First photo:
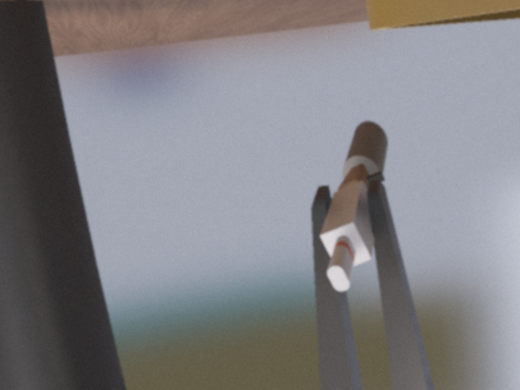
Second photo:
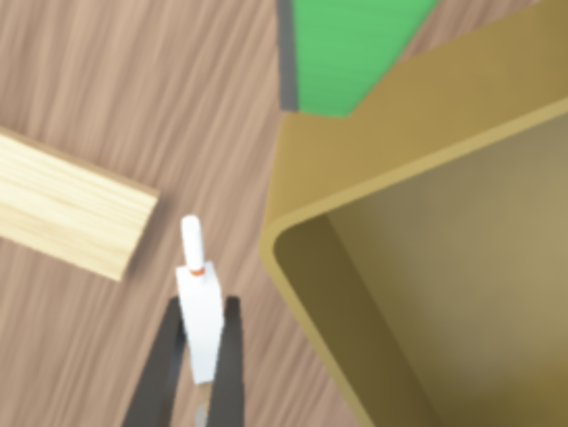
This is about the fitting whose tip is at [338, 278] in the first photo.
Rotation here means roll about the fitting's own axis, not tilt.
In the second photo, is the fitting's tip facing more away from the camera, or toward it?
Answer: toward
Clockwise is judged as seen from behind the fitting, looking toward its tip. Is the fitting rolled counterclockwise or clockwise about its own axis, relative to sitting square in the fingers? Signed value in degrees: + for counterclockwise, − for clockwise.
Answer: -17
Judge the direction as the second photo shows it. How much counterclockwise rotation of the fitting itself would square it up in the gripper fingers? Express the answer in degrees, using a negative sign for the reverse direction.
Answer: -17
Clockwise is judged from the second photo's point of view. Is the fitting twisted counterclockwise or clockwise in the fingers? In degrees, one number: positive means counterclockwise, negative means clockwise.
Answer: 17
